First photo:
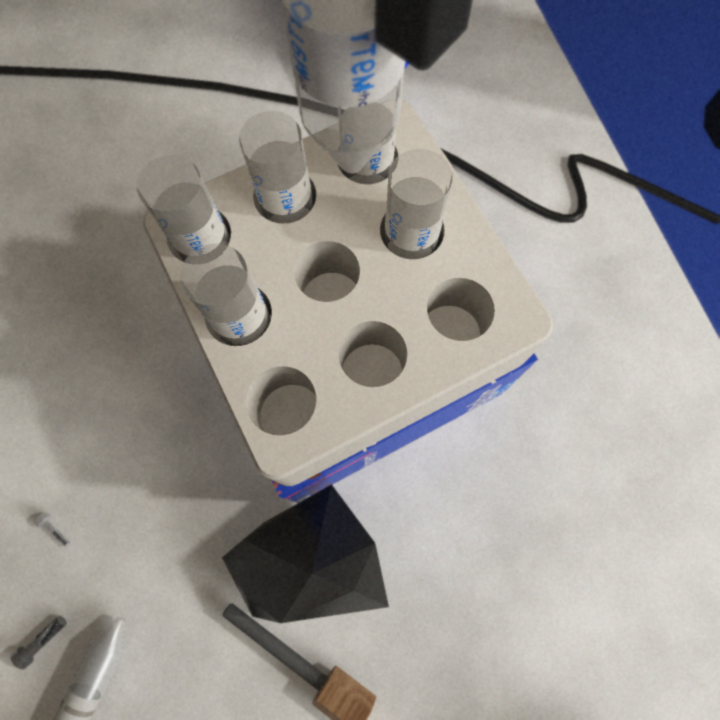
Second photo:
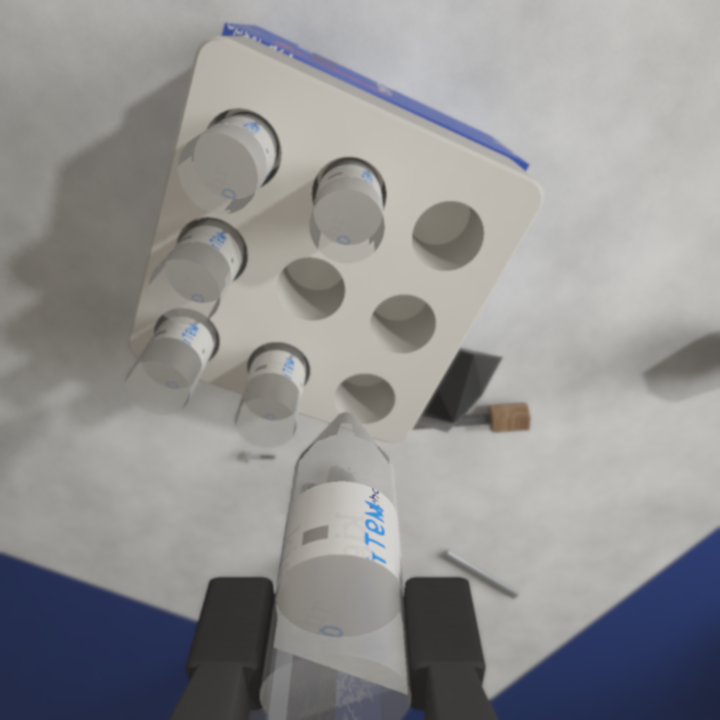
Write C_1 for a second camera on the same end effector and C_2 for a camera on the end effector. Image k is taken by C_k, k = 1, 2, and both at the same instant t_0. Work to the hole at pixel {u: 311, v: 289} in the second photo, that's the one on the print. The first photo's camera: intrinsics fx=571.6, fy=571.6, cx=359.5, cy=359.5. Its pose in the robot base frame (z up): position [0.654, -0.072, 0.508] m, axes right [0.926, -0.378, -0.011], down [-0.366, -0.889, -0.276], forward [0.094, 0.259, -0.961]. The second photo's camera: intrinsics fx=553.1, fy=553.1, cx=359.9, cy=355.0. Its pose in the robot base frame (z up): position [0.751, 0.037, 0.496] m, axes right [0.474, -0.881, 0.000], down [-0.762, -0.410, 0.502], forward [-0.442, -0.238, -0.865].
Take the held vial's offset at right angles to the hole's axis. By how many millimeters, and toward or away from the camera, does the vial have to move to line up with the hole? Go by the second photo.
2.3 mm away from the camera.

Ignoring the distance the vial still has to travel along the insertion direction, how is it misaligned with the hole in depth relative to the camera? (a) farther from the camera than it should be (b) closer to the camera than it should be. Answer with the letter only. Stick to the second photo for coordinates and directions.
b

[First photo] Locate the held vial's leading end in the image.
(352, 163)

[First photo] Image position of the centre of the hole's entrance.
(327, 271)

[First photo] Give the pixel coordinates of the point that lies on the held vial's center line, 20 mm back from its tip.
(349, 102)

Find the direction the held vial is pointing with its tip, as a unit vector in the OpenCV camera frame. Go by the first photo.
[0.01, 0.28, 0.96]

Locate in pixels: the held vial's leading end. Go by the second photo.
(346, 421)

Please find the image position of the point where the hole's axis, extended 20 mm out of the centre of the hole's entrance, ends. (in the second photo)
(306, 314)

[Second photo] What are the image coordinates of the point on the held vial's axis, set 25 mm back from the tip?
(343, 500)

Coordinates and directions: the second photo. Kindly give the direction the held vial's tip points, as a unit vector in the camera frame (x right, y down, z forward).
[0.00, -0.50, 0.86]

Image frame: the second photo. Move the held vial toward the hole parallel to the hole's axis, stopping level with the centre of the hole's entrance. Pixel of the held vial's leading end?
(350, 288)

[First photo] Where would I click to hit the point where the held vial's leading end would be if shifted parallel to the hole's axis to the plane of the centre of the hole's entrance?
(357, 292)
